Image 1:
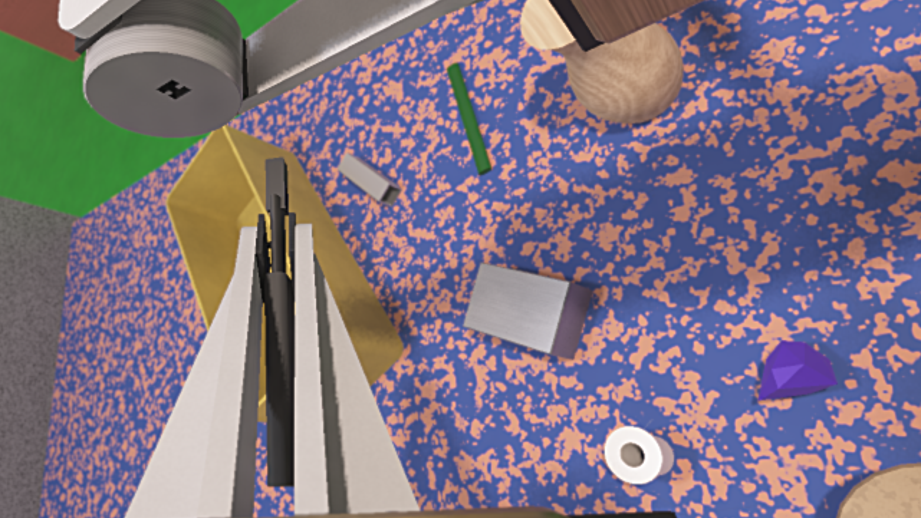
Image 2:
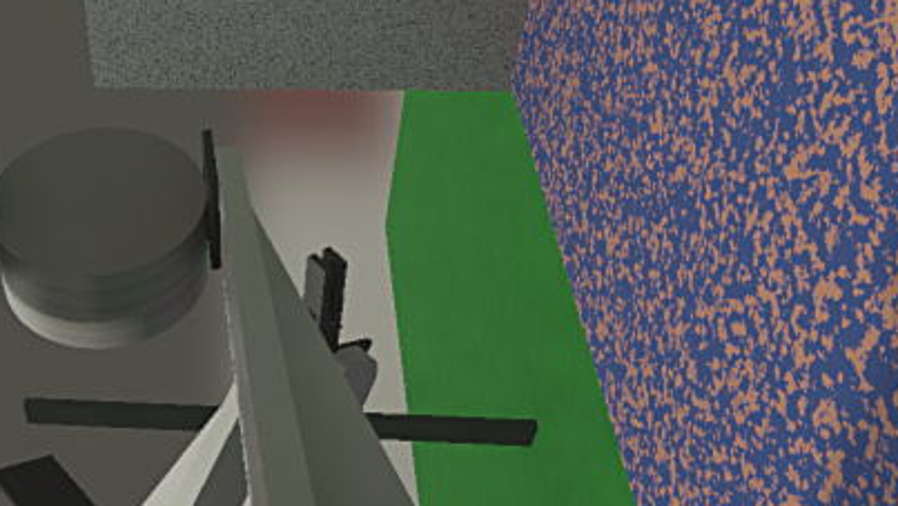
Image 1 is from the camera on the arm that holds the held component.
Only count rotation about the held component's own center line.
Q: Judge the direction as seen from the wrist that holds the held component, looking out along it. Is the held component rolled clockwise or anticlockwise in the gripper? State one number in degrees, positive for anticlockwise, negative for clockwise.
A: 9

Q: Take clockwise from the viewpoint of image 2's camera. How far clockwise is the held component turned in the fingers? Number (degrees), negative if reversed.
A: 9

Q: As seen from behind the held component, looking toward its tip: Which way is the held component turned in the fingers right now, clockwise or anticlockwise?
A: Anticlockwise
